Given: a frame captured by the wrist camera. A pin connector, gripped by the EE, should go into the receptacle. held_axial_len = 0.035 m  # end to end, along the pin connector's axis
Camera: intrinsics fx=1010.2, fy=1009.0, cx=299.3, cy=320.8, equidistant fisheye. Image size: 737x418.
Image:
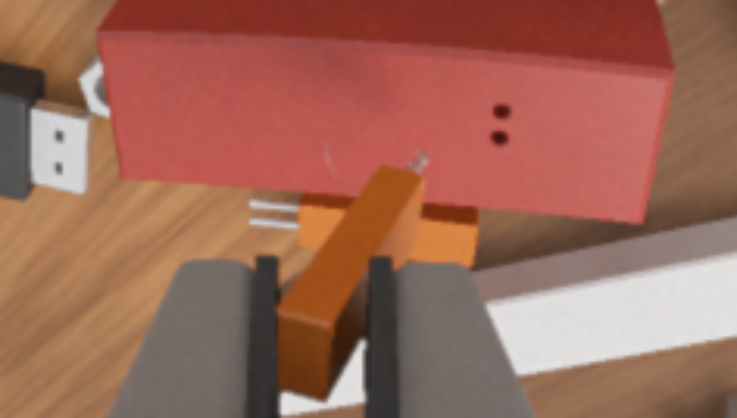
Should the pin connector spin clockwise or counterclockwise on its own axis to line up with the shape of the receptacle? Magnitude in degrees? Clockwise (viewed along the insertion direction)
3° counterclockwise

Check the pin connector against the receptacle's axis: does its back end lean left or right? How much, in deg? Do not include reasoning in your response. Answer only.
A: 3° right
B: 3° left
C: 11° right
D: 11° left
D

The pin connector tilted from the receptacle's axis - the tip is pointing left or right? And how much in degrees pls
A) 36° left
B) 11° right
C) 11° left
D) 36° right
B

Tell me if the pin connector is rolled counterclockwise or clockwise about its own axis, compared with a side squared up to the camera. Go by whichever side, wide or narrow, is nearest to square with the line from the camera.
Counterclockwise

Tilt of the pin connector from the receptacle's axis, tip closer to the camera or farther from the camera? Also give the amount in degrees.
10° farther

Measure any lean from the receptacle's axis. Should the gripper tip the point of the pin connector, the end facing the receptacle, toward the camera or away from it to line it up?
Toward the camera

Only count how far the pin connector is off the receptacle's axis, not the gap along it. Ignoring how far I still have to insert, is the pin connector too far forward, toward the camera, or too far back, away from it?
It's too far back.

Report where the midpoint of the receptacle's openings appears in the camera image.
(500, 125)

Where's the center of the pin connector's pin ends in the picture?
(420, 170)

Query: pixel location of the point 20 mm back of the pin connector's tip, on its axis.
(361, 264)

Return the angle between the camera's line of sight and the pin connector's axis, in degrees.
29

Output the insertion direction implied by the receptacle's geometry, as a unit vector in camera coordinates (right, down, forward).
[0.17, -0.70, 0.70]

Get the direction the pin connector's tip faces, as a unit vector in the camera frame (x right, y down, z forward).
[0.36, -0.54, 0.76]

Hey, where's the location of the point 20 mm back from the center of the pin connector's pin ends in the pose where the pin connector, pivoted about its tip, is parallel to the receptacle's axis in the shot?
(402, 300)

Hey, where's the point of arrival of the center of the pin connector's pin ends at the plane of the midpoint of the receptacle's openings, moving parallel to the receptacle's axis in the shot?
(426, 128)

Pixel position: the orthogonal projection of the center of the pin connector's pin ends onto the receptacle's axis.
(498, 167)
